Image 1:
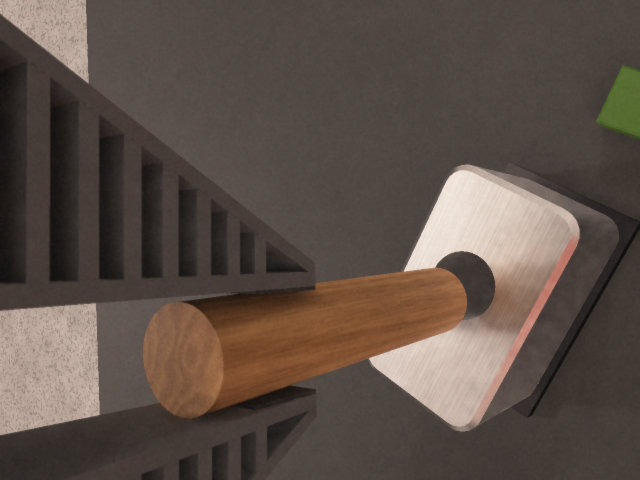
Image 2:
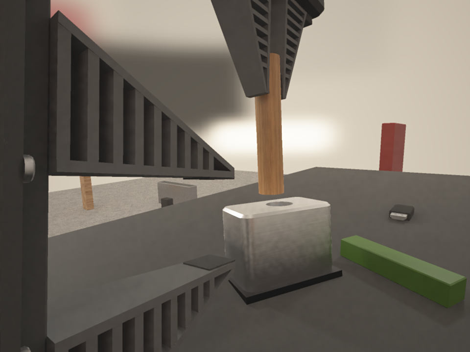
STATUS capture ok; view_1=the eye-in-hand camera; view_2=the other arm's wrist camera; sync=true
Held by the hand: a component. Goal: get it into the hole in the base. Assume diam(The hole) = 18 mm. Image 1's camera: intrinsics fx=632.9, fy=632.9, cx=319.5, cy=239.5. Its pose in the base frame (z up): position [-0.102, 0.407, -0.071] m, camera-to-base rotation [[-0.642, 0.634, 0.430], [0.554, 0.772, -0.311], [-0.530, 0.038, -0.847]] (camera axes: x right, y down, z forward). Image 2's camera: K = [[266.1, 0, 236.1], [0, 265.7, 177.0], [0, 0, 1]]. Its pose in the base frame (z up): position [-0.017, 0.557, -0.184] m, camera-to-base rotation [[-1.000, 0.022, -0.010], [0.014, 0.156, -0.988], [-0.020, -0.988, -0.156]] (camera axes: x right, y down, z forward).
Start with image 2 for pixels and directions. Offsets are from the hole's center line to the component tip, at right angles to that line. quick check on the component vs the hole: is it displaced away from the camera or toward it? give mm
toward the camera, 1.2 mm

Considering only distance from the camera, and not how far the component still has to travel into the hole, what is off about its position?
It is too close to the camera

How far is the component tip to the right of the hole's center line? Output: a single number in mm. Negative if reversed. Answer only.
-4.8

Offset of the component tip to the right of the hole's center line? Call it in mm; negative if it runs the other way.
-4.8

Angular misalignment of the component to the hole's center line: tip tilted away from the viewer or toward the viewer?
Away
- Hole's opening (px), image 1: (462, 285)
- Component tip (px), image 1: (435, 300)
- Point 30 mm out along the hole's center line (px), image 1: (405, 292)
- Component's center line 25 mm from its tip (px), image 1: (388, 311)
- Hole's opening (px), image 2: (279, 203)
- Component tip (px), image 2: (271, 192)
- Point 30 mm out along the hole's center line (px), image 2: (277, 158)
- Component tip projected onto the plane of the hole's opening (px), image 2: (271, 204)
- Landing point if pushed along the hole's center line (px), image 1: (449, 298)

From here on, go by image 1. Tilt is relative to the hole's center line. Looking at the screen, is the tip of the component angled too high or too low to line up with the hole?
Too high

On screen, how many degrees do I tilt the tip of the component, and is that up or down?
2°, down
